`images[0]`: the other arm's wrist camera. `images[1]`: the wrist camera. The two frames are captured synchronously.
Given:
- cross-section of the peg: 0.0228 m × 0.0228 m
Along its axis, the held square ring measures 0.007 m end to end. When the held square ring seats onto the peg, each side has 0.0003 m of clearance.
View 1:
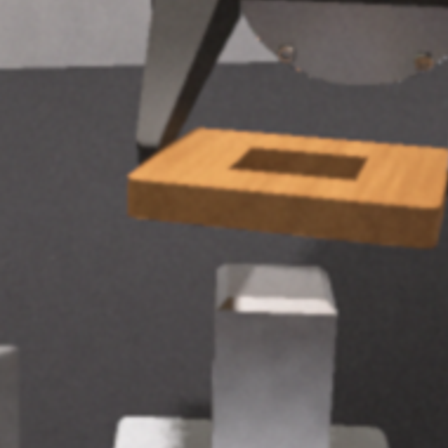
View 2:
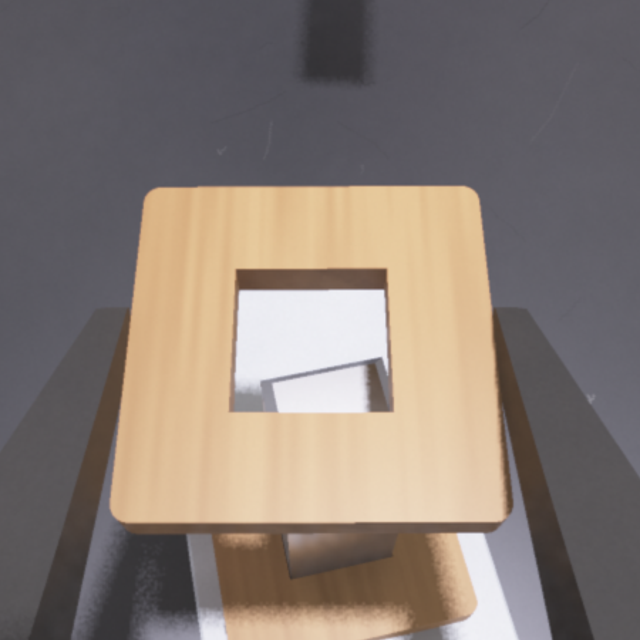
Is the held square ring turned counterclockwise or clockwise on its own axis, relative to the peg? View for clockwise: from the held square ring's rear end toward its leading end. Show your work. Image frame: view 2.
Across its leading end, its midline runs from (137, 357) to (486, 356)
Matched to the peg, that would run from (138, 392) to (478, 322)
So it's rolled about 12° clockwise
=> Clockwise
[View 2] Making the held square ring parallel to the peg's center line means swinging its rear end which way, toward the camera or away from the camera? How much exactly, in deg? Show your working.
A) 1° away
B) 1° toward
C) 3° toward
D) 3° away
If it were straight, the held square ring would be seen about 27° from end-on
It's seen about 24° from end-on
Its rear end leans 27 - 24 = 3° toward the camera, so its leading end points away from the camera
=> D
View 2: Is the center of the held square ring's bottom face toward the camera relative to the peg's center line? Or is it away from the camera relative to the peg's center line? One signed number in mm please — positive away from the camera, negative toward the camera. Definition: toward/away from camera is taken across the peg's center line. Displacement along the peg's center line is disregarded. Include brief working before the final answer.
View 2: leading end at (311, 356), peg at (336, 421)
View 1: leading end at (298, 199), peg at (274, 281)
Let g be the gap along the axis, d the offset away from view 2's camera, and s the offset to the right in view 2
s ≈ -4.4 mm
In view 2 it looks 9.6 mm out along the axis: 0.39 g + 0.92 d + 0.03 s = 9.6
In view 1 it looks 15.9 mm out along the axis: 0.94 g - 0.34 d + 0.07 s = 15.9
Solving: g = 18.3 mm, d = 2.8 mm
=> 2.8
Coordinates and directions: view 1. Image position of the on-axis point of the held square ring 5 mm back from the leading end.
(299, 174)
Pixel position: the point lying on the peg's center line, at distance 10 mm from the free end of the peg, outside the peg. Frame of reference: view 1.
(276, 233)
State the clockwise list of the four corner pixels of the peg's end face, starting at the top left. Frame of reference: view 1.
(226, 263), (318, 266), (325, 300), (227, 296)
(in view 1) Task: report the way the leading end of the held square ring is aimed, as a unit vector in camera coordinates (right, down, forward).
[-0.03, 0.97, 0.25]
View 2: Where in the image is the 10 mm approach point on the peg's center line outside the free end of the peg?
(337, 396)
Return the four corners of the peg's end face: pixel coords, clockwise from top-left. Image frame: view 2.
(272, 383), (375, 363), (403, 460), (294, 484)
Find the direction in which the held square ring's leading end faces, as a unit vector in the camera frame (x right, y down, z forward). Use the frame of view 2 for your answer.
[0.01, 0.47, 0.88]
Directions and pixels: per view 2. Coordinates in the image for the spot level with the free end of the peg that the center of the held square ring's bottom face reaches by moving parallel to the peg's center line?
(311, 405)
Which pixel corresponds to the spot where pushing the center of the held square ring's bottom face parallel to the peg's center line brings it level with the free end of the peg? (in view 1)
(293, 288)
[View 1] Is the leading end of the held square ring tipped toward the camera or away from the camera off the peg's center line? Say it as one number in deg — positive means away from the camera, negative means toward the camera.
-4
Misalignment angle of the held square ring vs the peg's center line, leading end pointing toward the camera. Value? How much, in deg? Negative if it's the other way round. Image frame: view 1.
4
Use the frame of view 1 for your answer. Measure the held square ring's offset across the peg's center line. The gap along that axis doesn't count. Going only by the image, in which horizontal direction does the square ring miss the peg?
Rightward
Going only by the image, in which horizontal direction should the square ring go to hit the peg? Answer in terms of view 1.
Leftward
